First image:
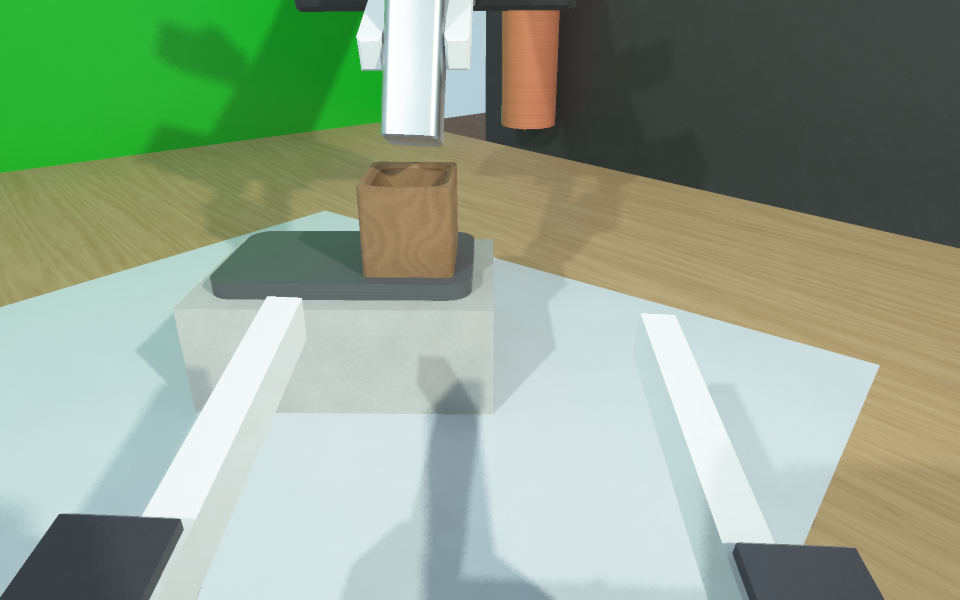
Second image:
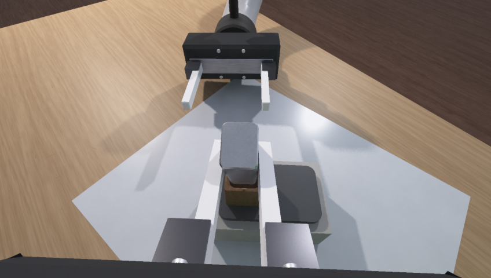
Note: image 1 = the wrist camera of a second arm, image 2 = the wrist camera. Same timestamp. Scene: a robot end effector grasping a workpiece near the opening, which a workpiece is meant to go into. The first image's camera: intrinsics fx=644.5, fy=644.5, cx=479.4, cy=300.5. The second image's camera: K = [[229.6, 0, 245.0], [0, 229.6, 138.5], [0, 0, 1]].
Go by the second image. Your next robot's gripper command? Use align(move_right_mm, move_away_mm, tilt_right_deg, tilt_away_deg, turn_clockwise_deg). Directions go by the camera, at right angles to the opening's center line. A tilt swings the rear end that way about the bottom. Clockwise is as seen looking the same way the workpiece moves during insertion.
align(1.3, 3.9, 2, 18, 0)
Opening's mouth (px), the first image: (409, 173)
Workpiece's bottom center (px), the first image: (413, 141)
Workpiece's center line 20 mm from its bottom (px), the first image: (415, 85)
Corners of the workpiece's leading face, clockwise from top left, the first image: (381, 135), (436, 138), (441, 147), (391, 144)
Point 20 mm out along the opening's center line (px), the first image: (407, 117)
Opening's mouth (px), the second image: (245, 169)
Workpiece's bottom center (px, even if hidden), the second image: (243, 167)
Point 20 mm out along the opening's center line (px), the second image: (245, 157)
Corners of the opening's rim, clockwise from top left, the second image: (231, 153), (260, 154), (260, 188), (228, 186)
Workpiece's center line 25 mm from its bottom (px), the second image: (242, 160)
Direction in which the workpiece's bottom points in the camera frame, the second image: [0.03, 0.31, 0.95]
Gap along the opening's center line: 11 mm
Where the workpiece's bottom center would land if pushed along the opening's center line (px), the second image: (243, 173)
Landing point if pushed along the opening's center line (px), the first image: (414, 171)
